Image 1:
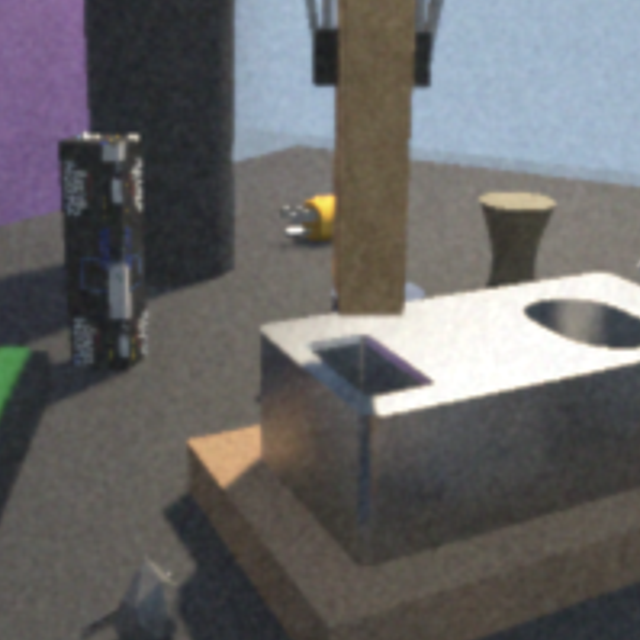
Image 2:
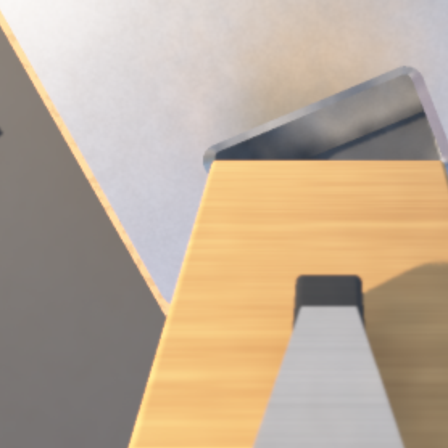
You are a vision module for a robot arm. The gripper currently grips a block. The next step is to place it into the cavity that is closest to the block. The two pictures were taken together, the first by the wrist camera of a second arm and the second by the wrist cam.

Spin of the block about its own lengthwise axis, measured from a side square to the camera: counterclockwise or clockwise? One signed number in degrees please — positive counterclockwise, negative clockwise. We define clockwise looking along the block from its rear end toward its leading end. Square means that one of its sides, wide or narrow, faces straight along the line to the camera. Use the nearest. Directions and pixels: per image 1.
5
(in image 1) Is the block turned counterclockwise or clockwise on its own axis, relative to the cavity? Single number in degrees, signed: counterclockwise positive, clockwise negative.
-23
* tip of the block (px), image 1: (365, 294)
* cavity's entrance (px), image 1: (367, 363)
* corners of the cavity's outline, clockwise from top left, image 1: (309, 344), (364, 335), (431, 383), (372, 394)
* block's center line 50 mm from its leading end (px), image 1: (370, 112)
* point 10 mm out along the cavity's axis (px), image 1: (368, 329)
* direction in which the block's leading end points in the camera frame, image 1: [-0.03, 0.96, 0.28]
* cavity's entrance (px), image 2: (328, 160)
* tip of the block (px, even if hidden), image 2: (328, 208)
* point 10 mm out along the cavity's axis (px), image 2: (328, 179)
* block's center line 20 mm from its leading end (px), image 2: (328, 258)
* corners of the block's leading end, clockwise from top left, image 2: (214, 162), (441, 162), (437, 251), (219, 251)
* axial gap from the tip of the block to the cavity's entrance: 20 mm
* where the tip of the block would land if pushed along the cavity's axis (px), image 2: (328, 166)
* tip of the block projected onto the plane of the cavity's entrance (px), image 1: (364, 363)
